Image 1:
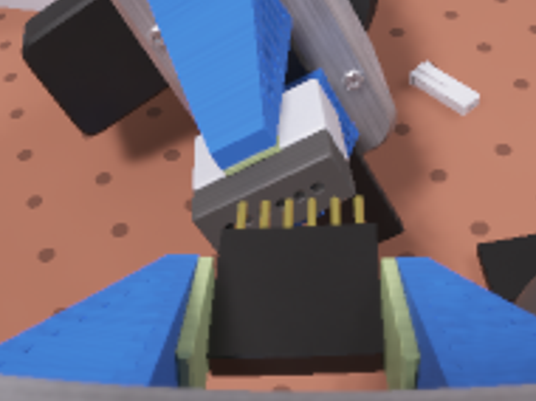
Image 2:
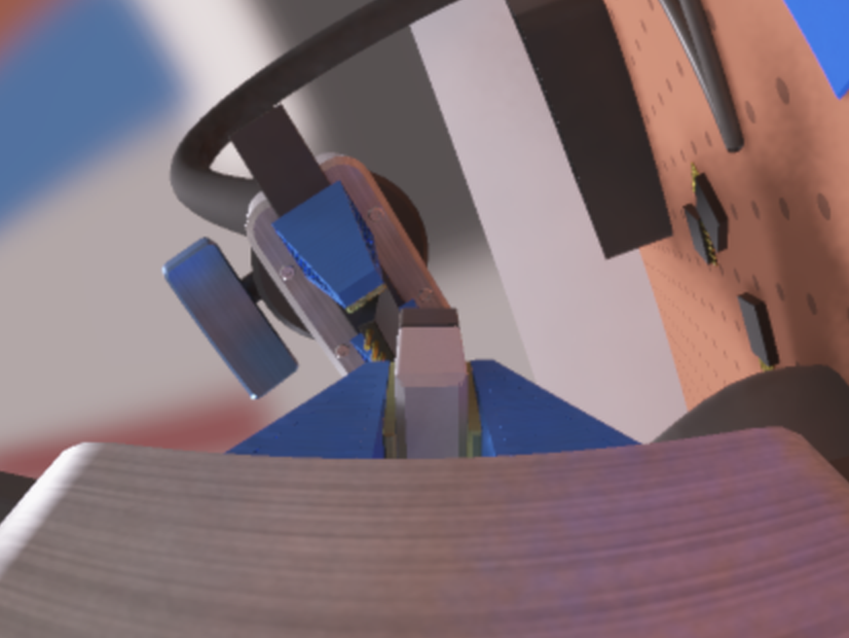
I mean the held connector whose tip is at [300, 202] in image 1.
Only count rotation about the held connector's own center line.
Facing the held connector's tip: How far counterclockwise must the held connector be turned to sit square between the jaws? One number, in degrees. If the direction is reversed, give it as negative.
5

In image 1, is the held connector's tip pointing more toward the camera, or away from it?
Away

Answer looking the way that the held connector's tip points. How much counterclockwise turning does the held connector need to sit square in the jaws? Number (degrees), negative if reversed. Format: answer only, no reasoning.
-5
